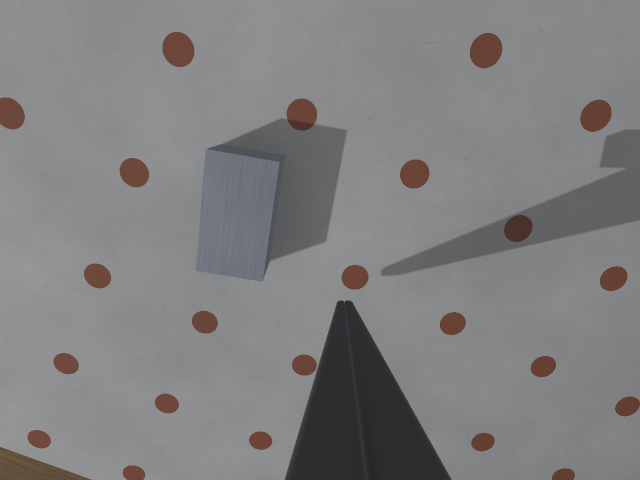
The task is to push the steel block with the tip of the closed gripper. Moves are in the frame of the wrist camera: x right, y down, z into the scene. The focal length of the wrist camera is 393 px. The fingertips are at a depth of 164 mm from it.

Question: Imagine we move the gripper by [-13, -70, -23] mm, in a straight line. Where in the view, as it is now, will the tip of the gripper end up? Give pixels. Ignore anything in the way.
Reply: [311, 118]

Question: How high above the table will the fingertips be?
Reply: 18 mm

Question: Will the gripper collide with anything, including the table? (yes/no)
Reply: no

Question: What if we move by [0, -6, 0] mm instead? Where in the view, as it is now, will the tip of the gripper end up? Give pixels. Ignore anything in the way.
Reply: [344, 289]

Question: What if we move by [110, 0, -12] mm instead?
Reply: [631, 308]

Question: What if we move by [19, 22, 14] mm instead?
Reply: [383, 347]
